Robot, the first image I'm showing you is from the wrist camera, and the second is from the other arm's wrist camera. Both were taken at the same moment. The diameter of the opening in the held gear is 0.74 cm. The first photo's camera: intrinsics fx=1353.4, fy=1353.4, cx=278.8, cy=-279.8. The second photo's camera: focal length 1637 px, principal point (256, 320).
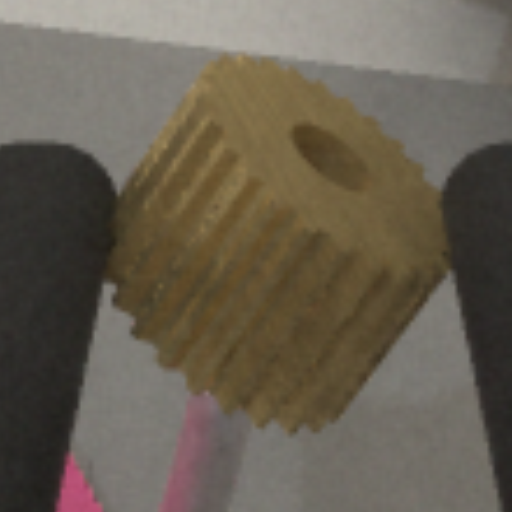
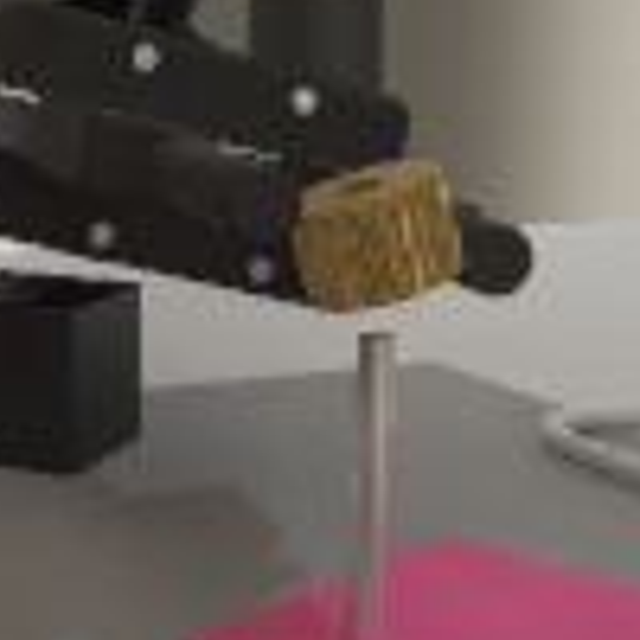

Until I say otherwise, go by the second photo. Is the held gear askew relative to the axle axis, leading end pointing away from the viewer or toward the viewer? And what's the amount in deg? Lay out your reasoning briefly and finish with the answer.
If it were straight, the held gear would be seen about 81° from end-on
It's seen about 74° from end-on
Its back end leans 81 - 74 = 7° toward the viewer, so its leading end points away from the viewer
Answer: away, 7 deg
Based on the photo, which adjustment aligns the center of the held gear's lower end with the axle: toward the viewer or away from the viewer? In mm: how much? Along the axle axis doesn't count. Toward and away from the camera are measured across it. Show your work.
The second photo: leading end at (388, 282), axle at (377, 335)
The first photo: leading end at (225, 304), axle at (229, 377)
Let g be the gap along the axis, d the offset away from the second photo's camera, and s the offset to the right in the second photo
s ≈ 1.2 mm
In the second photo it looks 7.9 mm out along the axis: 0.98 g + 0.2 d = 7.9
In the first photo it looks 4.9 mm out along the axis: 0.8 g - 0.59 d + 0.15 s = 4.9
Solving: g = 7.6 mm, d = 2.3 mm
Answer: toward, 2.3 mm
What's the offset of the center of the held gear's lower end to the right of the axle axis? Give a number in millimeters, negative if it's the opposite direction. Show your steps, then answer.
Leading end at (388, 282), axle at (377, 335)
Gap along the axis ≈ 7.6 mm
Pushed straight on, it lands at (385, 332)
Its miss has a component of 8.1 px to the right
Scale that way ≈ 6.76 px/mm
Offset = 8.1 / 6.76 = 1.2 mm
Answer: 1.2
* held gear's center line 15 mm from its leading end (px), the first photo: (330, 157)
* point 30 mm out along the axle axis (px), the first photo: (318, 42)
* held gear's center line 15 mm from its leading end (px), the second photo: (360, 187)
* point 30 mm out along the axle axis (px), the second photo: (386, 131)
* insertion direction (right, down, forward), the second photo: [-0.03, 0.98, 0.19]
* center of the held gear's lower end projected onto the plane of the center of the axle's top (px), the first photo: (204, 386)
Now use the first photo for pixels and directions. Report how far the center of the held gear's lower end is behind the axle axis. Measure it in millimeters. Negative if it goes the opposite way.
-1.9
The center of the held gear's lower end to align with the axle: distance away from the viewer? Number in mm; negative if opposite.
1.9
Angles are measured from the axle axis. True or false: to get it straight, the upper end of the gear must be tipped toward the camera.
True
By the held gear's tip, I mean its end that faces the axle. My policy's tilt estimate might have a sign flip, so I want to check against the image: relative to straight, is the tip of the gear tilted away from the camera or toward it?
The tip is tilted toward the camera.
